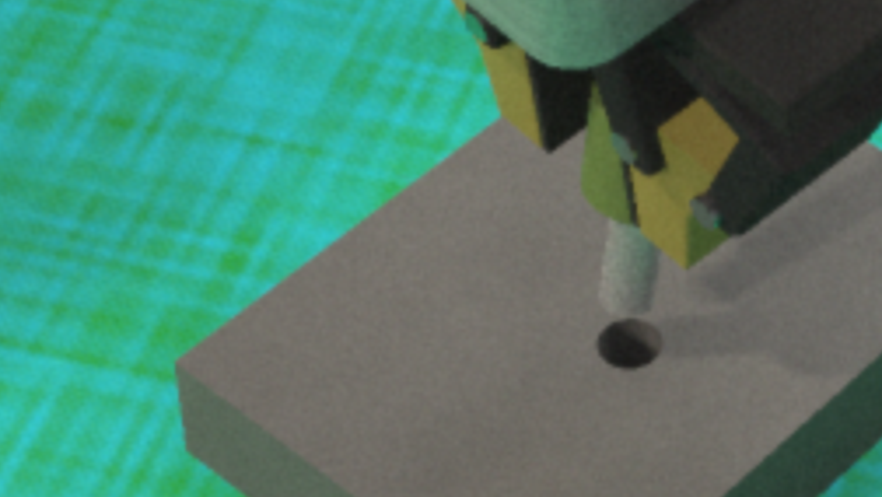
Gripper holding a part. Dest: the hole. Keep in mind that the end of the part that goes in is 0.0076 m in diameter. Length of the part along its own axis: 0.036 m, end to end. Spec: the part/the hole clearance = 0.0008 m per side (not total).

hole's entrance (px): [629, 343]
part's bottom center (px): [626, 300]
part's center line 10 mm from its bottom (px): [634, 243]
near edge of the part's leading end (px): [627, 316]
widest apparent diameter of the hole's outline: 66 px
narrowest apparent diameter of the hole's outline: 50 px
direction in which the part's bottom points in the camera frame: [-0.14, 0.87, 0.48]
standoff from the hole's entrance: 7.2 mm
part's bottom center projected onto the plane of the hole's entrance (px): [627, 337]

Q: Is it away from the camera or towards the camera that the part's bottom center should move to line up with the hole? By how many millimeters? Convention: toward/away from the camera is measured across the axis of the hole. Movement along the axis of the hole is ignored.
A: towards, 1.2 mm

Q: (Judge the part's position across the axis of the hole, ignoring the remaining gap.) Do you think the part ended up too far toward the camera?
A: No

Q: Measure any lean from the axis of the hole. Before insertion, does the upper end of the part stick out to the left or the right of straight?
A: right

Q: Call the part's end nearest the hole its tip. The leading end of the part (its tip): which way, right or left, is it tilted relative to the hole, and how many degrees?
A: Left, 7°

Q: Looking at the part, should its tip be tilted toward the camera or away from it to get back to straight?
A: away

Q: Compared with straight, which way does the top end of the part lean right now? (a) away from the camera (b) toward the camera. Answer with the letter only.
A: a
